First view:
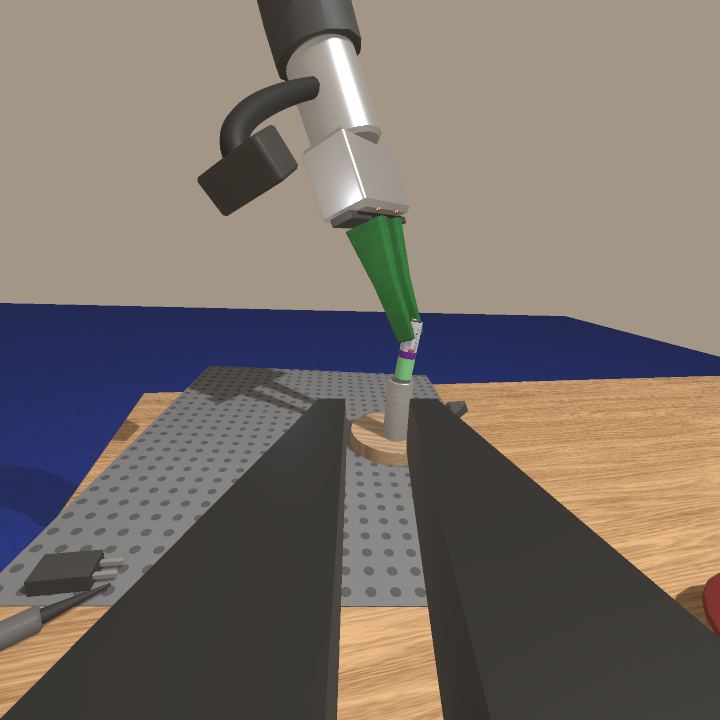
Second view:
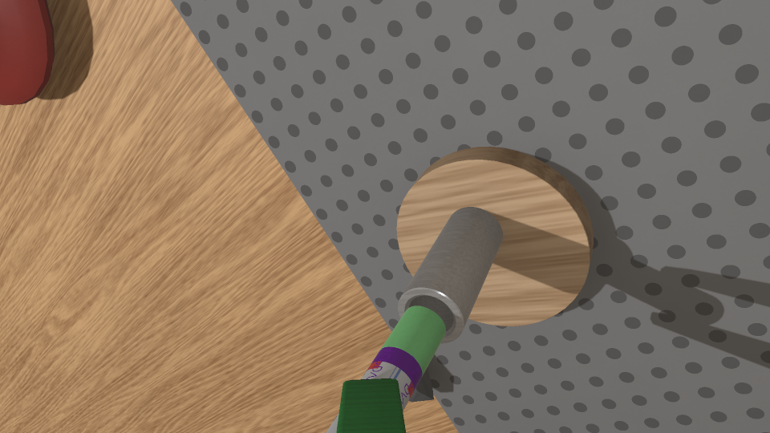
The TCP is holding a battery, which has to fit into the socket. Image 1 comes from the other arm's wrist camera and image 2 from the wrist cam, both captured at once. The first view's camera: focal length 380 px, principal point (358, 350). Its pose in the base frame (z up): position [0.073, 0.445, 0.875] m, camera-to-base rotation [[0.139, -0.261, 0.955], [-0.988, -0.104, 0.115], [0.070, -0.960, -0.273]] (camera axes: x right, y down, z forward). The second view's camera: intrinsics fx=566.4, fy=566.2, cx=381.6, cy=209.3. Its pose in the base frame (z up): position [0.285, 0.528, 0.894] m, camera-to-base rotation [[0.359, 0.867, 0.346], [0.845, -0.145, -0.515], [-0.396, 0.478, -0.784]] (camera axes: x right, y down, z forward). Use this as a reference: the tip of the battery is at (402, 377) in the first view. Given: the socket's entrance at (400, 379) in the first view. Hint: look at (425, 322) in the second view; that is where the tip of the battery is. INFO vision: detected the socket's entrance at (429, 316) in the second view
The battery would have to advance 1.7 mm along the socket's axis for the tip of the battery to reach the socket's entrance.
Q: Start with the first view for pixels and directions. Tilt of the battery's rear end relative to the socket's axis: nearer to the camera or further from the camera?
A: further
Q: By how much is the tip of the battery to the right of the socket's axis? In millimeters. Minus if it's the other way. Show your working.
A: Leading end at (402, 377), socket at (400, 379)
Gap along the axis ≈ 1.7 mm
Pushed straight in, it lands at (402, 379)
Its miss has a component of 1.5 px to the right
Scale that way ≈ 1.18 px/mm
Offset = 1.5 / 1.18 = 1.3 mm
=> 1.3
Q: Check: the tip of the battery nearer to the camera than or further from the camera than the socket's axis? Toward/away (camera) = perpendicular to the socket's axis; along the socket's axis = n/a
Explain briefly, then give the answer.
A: The first view: leading end at (402, 377), socket at (400, 379)
The second view: leading end at (425, 322), socket at (429, 316)
Let g be the gap along the axis, d the offset away from the first view's camera, and s the offset to the right in the first view
s ≈ 1.2 mm
In the first view it looks 1.9 mm out along the axis: 0.94 g + 0.34 d = 1.9
In the second view it looks -0.4 mm across the axis (right is positive): 0.65 d - 0.76 s = -0.4
Solving: g = 1.7 mm, d = 0.8 mm
=> further
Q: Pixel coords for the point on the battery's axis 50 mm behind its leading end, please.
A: (414, 320)
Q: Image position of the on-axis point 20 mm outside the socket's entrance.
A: (403, 357)
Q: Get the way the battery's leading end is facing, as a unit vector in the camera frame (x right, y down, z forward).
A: [-0.16, 0.96, 0.25]
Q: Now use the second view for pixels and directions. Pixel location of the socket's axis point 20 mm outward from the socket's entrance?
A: (406, 360)
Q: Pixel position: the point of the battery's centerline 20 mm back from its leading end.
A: (397, 368)
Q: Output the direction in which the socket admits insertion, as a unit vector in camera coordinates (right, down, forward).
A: [0.40, -0.48, 0.78]
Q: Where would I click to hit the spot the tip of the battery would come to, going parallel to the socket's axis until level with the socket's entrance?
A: (427, 319)
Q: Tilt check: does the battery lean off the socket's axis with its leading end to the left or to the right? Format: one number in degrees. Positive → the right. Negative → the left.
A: 2
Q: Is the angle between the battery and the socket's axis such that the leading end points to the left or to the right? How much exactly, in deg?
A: right, 2°
